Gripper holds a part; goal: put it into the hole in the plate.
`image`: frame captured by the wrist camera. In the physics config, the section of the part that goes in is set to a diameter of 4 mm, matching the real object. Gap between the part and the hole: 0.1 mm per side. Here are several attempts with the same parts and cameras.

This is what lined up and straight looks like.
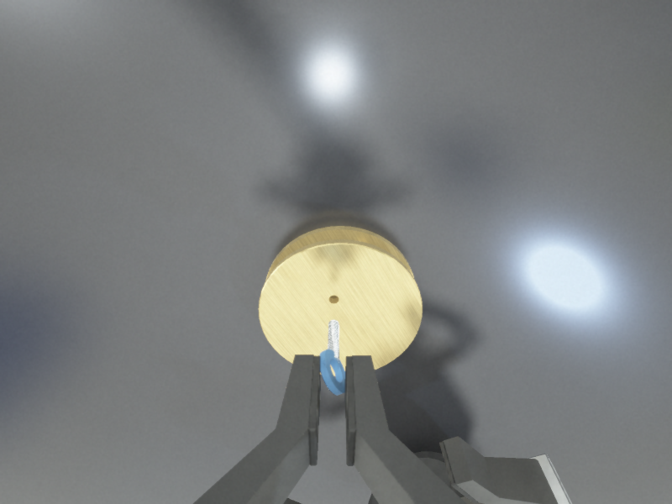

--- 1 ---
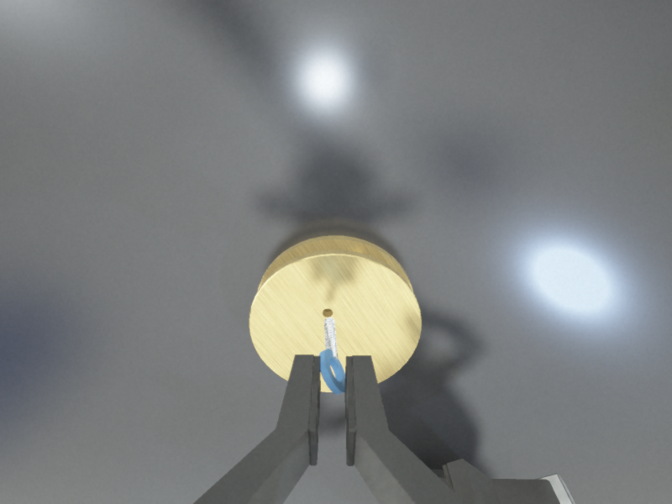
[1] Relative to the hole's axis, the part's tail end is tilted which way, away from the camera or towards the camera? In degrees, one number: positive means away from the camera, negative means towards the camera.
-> 4

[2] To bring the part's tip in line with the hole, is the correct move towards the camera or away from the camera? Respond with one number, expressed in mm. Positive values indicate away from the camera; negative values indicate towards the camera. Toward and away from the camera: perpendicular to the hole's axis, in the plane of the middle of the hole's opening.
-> 1.7

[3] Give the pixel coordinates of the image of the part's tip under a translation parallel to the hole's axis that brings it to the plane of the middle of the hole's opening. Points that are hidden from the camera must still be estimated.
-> (329, 309)

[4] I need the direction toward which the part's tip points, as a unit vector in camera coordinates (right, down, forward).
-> [-0.06, -0.52, 0.85]

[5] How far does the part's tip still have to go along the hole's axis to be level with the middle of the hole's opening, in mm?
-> 7.5 mm

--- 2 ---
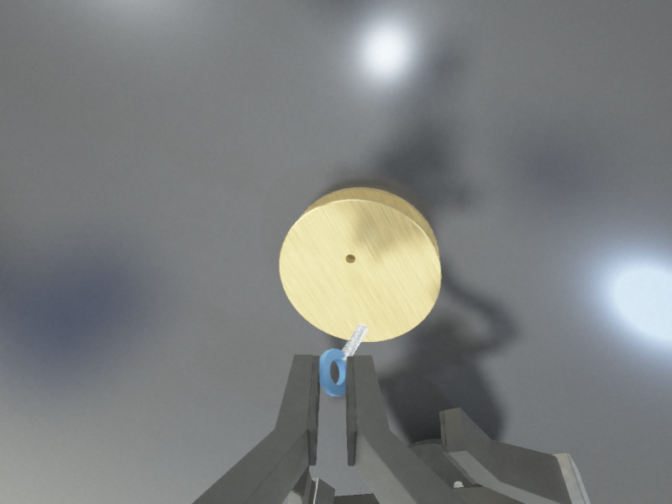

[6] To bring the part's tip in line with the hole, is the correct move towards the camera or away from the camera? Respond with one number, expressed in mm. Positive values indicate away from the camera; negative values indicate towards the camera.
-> -12.5

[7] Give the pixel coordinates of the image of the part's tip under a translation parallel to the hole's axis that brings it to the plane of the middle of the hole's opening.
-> (370, 290)

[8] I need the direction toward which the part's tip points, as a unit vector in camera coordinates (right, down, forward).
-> [0.43, -0.42, 0.79]

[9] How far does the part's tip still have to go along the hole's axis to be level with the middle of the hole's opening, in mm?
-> 26.1 mm

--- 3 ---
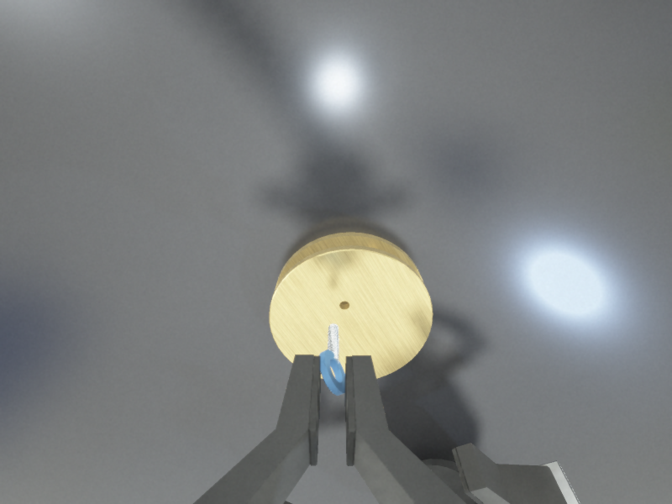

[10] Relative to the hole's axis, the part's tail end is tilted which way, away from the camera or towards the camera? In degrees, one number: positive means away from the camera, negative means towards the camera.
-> -3

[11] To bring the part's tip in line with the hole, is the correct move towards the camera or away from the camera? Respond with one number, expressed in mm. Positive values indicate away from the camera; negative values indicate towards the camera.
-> 0.4

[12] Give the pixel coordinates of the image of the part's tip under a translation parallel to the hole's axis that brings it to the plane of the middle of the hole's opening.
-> (333, 304)

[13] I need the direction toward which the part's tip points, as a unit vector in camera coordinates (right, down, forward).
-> [0.01, -0.41, 0.91]

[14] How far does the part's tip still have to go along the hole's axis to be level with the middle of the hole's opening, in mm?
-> 15.4 mm

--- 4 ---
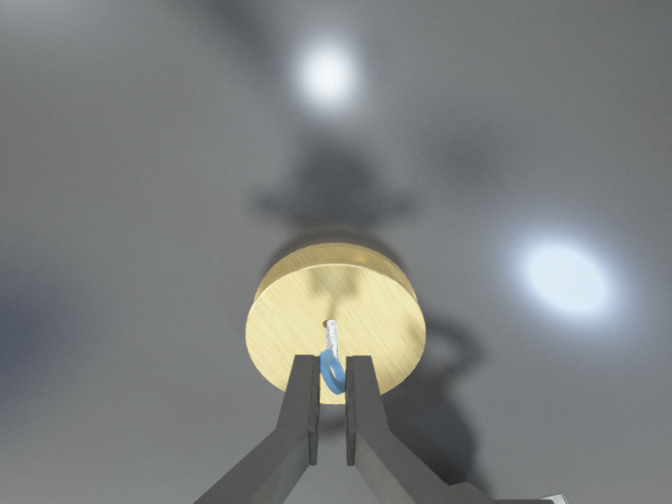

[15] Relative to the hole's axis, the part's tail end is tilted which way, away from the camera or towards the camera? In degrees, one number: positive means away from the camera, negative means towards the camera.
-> 0

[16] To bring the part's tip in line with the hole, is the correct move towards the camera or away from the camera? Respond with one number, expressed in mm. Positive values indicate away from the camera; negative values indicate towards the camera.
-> 0.4

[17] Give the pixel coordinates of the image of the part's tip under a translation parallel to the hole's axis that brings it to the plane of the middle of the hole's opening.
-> (331, 323)

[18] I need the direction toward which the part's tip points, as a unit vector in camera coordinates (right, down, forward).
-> [-0.02, -0.48, 0.88]

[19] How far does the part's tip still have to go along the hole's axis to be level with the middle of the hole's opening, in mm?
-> 0.2 mm

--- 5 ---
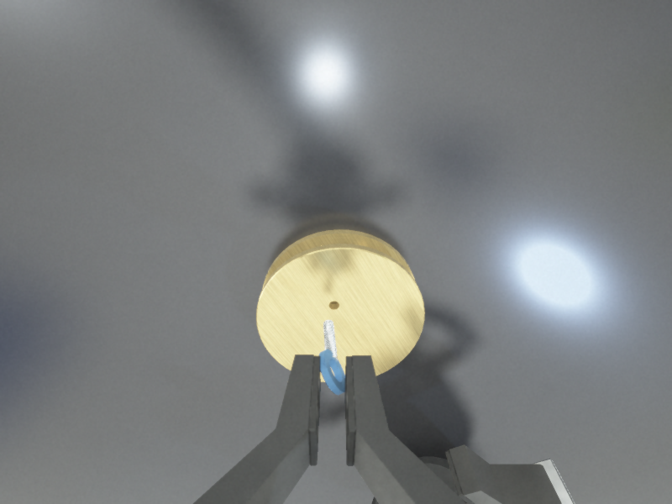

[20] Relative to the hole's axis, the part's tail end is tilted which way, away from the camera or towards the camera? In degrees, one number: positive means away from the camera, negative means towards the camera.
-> 0

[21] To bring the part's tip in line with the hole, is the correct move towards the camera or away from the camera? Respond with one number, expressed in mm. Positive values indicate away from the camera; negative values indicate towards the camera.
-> -0.2

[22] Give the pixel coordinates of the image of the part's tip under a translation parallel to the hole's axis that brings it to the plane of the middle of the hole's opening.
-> (328, 305)

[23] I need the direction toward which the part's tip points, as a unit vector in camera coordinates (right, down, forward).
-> [-0.07, -0.48, 0.88]

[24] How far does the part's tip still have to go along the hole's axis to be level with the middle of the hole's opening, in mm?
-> 11.4 mm
